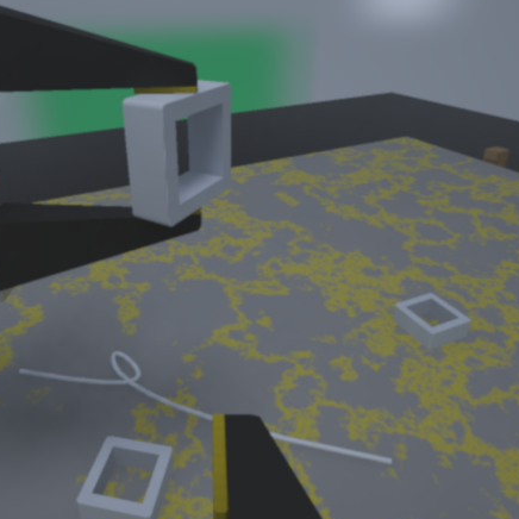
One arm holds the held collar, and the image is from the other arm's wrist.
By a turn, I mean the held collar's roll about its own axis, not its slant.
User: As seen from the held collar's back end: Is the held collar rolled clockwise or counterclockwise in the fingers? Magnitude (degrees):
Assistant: 0°
